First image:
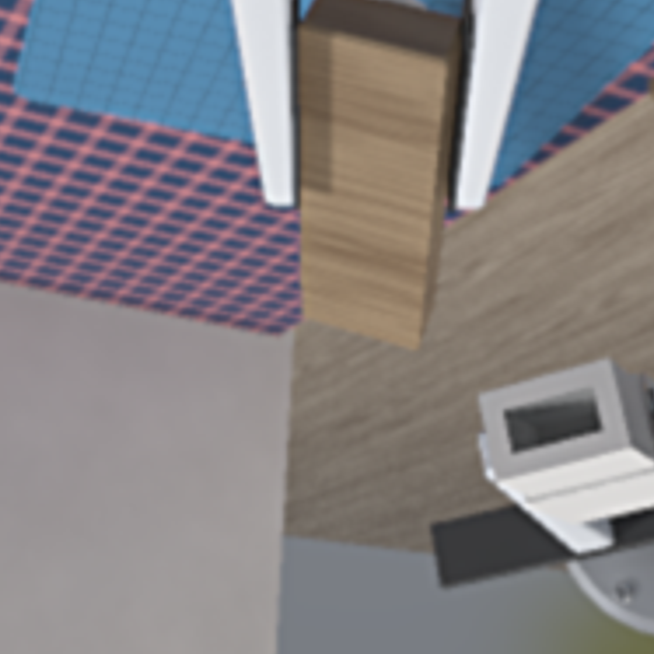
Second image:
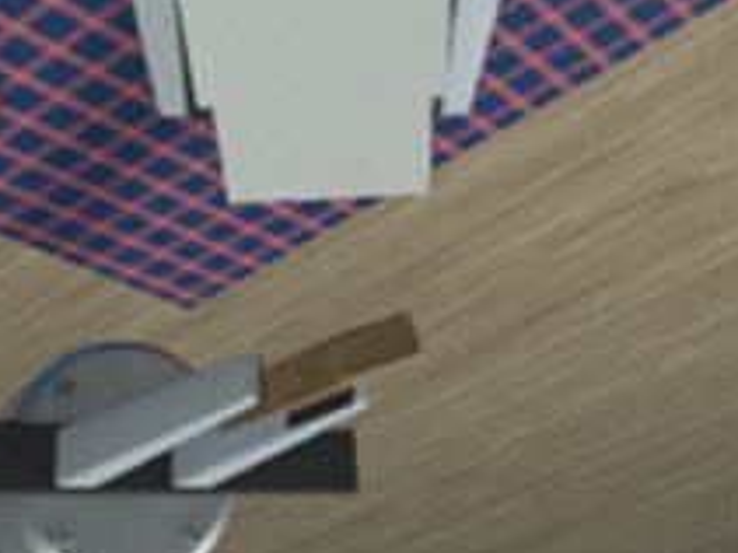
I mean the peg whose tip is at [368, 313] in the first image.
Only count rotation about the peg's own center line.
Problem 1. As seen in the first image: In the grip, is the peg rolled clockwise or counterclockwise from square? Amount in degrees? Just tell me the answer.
18 degrees clockwise
